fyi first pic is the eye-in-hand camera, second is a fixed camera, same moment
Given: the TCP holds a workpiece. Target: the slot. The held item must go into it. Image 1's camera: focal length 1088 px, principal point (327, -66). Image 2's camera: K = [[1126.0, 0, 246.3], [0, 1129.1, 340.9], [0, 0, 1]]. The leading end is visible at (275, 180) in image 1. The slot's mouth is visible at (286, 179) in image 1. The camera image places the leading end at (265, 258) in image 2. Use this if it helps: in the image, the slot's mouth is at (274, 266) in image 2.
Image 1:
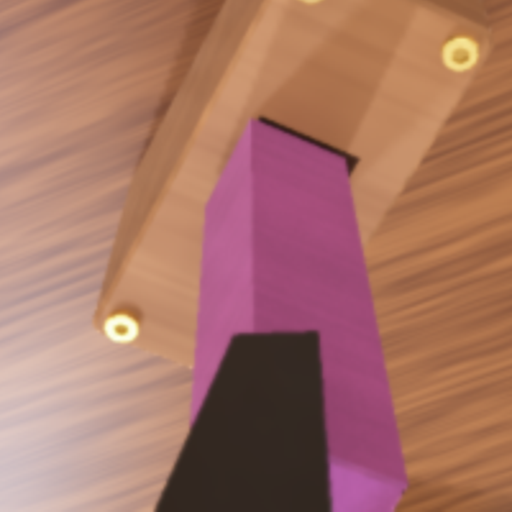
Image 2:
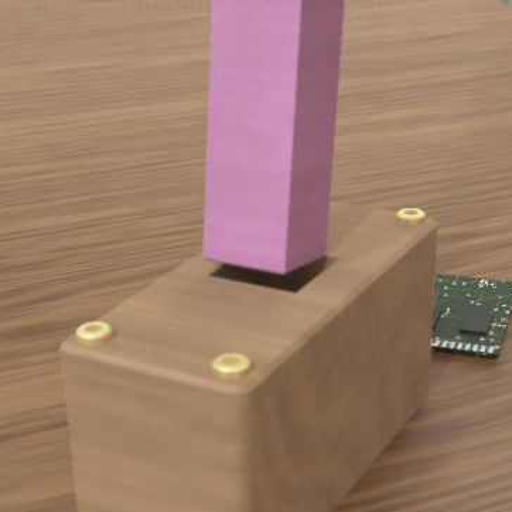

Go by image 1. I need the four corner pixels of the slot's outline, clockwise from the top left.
(260, 115), (360, 158), (311, 239), (212, 199)
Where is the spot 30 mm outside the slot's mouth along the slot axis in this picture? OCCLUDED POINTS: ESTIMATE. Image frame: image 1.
(280, 291)
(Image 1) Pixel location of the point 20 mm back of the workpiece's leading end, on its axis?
(278, 237)
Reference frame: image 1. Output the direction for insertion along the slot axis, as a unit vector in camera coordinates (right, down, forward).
[0.00, -0.38, 0.92]
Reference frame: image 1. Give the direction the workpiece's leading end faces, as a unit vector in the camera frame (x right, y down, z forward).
[-0.07, -0.25, 0.96]
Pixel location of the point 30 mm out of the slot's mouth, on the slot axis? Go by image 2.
(272, 125)
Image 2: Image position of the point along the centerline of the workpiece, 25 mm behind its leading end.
(271, 137)
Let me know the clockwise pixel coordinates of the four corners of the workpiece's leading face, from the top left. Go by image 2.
(206, 260), (248, 243), (322, 257), (283, 274)
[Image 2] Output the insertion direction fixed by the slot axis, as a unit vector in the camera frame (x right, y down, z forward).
[0.02, 0.90, 0.44]
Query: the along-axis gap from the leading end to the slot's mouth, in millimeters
1.5
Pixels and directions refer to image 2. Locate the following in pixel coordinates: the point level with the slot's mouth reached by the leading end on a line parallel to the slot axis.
(265, 265)
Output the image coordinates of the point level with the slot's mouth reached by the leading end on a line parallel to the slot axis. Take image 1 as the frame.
(275, 175)
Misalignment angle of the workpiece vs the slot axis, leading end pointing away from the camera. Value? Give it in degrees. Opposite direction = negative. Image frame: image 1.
8
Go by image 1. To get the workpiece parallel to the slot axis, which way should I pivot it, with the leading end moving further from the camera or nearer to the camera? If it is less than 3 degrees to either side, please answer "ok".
Nearer
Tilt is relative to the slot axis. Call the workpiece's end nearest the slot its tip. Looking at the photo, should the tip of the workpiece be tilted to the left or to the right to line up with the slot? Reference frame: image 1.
To the right.
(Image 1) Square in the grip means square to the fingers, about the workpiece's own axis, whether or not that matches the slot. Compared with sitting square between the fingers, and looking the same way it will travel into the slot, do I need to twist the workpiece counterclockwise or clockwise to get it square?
counterclockwise
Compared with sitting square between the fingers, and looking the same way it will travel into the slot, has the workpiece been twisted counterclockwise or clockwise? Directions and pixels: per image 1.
clockwise
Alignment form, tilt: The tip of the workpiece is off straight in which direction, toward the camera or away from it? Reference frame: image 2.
The tip is off straight by 8° toward the camera.
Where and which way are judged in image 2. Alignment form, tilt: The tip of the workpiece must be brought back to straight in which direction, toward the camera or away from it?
The tip must be brought back 8° away from the camera.
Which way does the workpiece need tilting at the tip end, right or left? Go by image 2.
Right
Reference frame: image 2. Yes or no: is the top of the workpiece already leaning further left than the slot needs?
no
